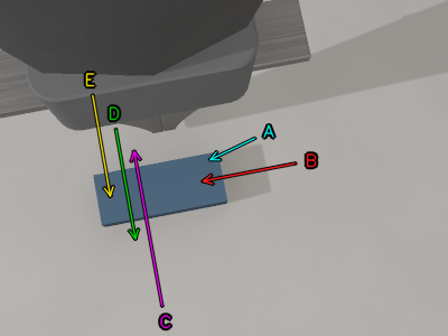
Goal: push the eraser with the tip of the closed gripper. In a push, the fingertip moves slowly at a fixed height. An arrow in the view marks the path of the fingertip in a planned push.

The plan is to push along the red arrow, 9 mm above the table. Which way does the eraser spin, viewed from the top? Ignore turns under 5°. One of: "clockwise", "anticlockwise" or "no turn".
no turn
